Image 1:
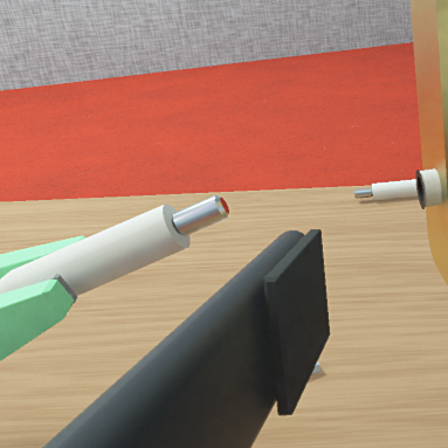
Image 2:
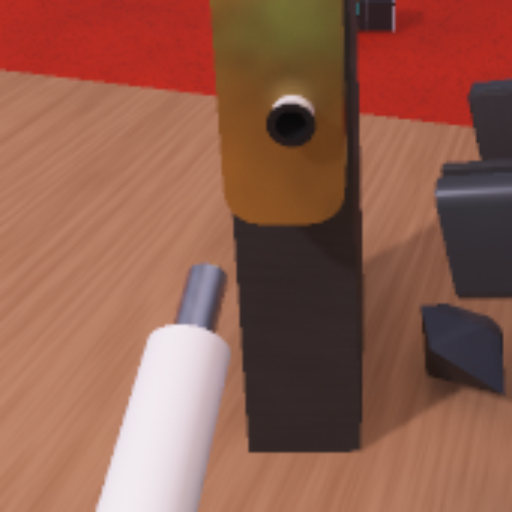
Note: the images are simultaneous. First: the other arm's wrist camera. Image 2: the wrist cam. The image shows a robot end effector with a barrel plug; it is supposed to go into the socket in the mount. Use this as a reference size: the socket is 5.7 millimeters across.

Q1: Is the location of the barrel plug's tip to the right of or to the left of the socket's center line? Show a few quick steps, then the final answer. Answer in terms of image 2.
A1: Tip at (209, 271), socket at (291, 125)
Gap along the axis ≈ 41.7 mm
Pushed straight in, it lands at (252, 124)
Its miss has a component of 37.3 px to the left
Scale that way ≈ 5.49 px/mm
Offset = 37.3 / 5.49 = 6.8 mm
So: left
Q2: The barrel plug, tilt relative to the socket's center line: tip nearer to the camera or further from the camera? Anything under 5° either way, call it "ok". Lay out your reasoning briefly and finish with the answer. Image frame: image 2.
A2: If it were straight, the barrel plug would be seen about 38° from end-on
It's seen about 57° from end-on
Its rear end leans 57 - 38 = 19° further from the camera, so its tip points nearer to the camera
So: nearer
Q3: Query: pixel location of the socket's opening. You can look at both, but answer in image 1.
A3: (420, 189)
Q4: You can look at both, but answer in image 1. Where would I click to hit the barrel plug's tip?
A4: (224, 205)
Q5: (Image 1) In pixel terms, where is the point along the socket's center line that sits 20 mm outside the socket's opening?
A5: (329, 202)
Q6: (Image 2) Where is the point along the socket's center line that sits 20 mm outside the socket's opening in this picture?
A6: (278, 184)
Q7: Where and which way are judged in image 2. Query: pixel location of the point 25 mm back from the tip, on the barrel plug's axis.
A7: (158, 470)
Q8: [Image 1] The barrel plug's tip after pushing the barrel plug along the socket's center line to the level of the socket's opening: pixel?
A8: (413, 178)
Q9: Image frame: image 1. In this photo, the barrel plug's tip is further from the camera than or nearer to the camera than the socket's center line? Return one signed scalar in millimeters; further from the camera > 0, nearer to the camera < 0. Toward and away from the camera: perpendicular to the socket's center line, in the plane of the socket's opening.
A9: 6.4
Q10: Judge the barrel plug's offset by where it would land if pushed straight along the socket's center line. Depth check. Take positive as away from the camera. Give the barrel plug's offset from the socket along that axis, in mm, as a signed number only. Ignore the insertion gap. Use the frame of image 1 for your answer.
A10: +6.4
